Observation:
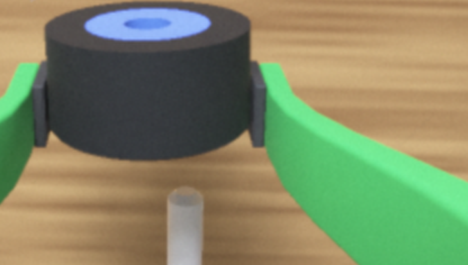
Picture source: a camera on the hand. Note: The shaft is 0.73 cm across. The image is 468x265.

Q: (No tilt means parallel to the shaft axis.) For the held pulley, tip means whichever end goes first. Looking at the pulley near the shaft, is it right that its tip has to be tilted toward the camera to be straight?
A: No
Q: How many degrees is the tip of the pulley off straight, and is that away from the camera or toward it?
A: 2°, toward the camera
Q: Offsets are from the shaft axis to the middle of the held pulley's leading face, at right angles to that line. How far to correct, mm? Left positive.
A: -7.1 mm
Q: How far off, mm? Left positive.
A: 7.1 mm
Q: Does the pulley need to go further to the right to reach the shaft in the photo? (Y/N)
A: Y
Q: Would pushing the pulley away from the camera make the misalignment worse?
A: No
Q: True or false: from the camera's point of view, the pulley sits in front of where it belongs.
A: True
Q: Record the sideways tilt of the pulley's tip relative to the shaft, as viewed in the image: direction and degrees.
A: Right, 2°
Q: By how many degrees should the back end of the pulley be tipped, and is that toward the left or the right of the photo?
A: 2°, toward the right.
